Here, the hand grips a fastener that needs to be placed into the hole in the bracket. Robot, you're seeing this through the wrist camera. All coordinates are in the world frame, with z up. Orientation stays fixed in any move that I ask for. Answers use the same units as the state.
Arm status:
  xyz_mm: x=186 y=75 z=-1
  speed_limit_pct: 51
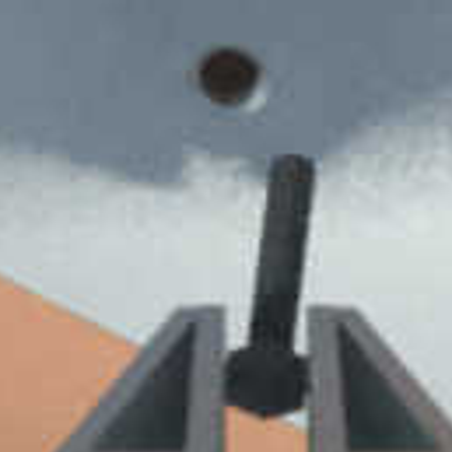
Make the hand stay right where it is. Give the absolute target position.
x=186 y=75 z=-1
